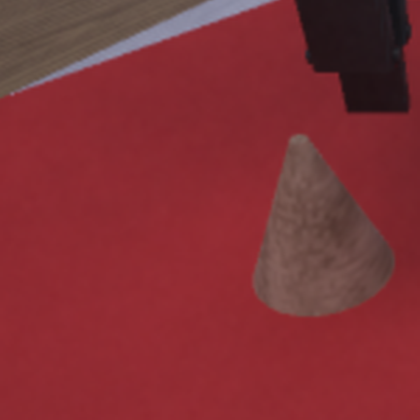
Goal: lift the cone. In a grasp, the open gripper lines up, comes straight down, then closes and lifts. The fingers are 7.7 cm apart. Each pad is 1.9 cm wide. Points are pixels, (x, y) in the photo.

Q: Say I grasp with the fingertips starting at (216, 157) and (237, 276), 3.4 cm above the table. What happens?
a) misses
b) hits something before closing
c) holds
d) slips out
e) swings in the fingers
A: a
